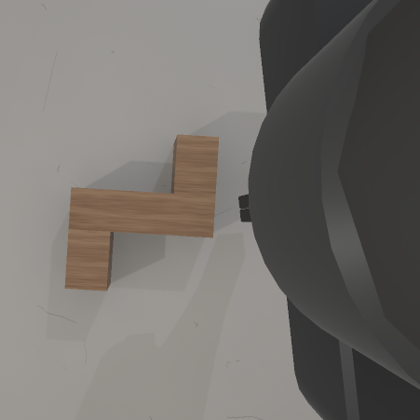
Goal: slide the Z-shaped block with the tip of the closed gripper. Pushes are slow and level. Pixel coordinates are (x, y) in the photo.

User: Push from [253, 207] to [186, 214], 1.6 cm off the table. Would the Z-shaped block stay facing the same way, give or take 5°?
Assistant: Yes
